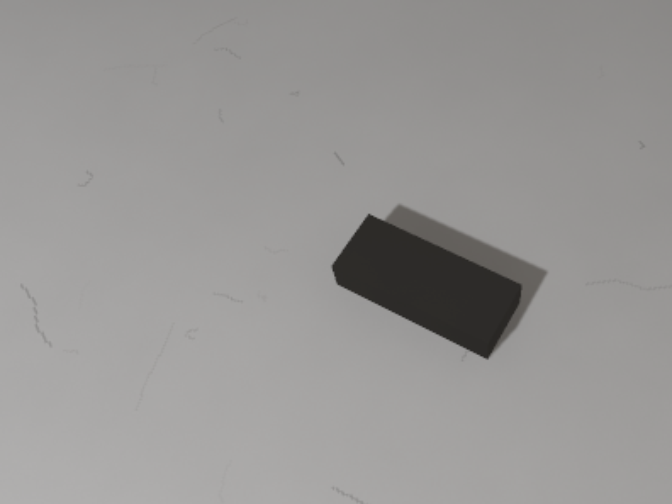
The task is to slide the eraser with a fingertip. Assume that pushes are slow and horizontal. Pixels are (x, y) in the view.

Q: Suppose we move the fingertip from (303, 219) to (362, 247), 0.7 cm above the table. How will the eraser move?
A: It slides along with almost no turn.
